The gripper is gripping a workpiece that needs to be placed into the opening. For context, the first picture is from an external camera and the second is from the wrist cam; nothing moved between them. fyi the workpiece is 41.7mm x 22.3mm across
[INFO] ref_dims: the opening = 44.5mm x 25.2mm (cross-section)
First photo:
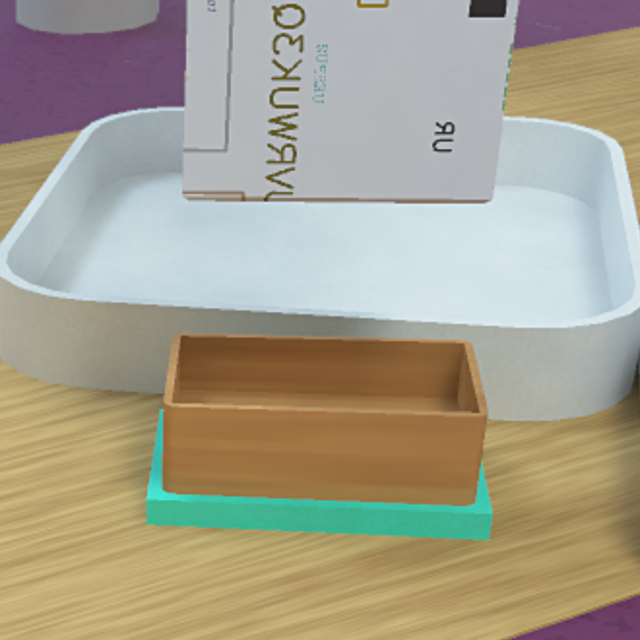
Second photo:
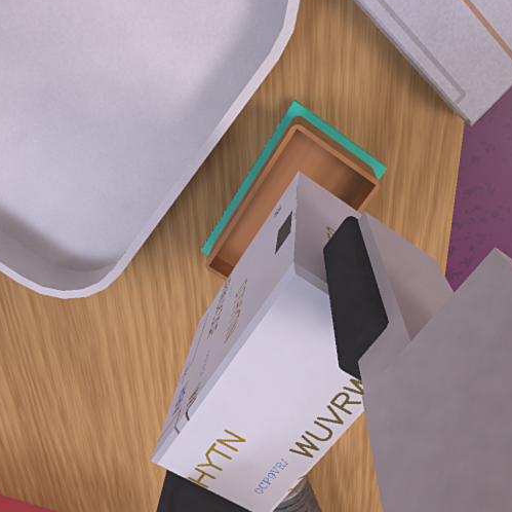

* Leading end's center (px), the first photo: [332, 179]
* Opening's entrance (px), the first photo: [321, 372]
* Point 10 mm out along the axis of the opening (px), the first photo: [326, 311]
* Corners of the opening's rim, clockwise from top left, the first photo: [180, 335], [464, 342], [480, 412], [171, 402]
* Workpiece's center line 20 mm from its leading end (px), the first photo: [343, 36]
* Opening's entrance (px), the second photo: [289, 227]
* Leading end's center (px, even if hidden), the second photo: [287, 274]
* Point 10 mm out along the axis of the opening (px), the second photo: [288, 239]
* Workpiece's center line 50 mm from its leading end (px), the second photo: [278, 398]
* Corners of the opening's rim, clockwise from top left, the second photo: [296, 128], [376, 185], [282, 311], [208, 266]
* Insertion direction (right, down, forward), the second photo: [0.03, -0.50, 0.86]
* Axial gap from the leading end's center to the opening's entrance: 30.8 mm
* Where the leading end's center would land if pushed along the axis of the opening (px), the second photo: [291, 231]
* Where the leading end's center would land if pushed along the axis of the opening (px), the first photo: [317, 374]

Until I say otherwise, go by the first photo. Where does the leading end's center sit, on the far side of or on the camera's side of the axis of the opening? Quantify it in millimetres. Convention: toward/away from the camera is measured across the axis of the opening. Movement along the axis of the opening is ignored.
Camera's side, 1.1 mm

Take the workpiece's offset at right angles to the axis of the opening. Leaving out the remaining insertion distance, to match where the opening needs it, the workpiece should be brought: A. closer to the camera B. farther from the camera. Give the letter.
B

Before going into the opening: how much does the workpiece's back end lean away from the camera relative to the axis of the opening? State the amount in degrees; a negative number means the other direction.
0

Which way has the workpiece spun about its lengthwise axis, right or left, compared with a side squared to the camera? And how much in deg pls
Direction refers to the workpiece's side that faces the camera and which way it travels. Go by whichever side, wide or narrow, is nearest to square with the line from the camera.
Right, 3 deg
